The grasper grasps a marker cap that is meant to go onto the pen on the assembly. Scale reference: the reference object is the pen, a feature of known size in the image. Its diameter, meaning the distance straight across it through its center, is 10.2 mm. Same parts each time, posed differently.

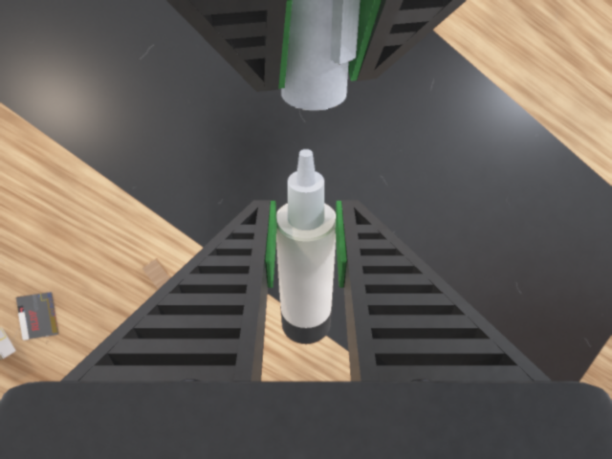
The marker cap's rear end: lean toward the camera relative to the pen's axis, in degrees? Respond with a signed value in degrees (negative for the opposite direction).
0.0

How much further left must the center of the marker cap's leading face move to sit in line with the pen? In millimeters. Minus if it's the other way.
2

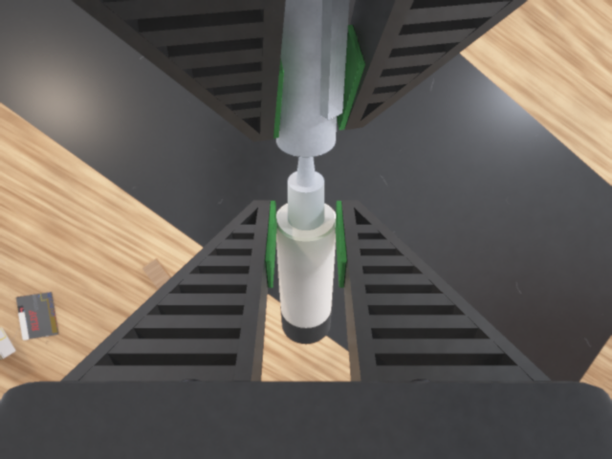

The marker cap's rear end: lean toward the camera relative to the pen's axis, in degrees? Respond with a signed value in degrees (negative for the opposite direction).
-0.3

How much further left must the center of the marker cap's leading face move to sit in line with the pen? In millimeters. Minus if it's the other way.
0

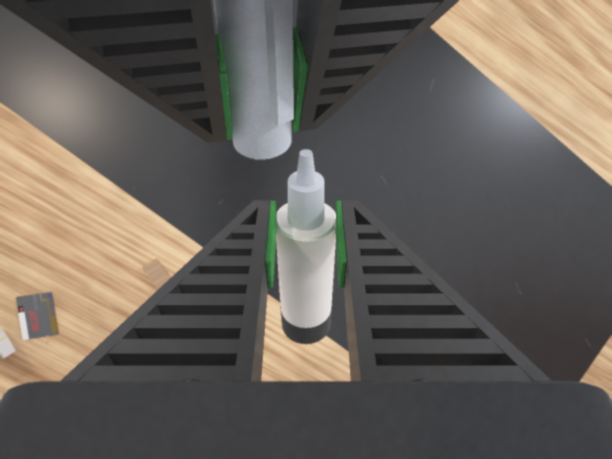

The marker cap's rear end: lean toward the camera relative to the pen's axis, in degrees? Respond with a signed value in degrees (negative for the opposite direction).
5.4

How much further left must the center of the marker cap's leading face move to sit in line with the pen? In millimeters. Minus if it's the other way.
-10
